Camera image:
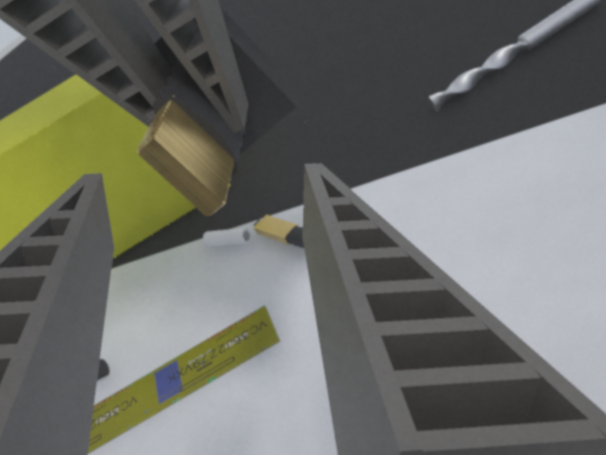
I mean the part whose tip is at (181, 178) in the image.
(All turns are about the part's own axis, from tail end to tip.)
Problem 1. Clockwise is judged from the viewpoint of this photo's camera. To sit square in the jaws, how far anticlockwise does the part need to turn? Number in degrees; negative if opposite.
-12
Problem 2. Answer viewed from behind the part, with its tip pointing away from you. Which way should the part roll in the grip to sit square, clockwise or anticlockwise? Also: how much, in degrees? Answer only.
12 degrees anticlockwise
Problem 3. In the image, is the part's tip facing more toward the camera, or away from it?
toward
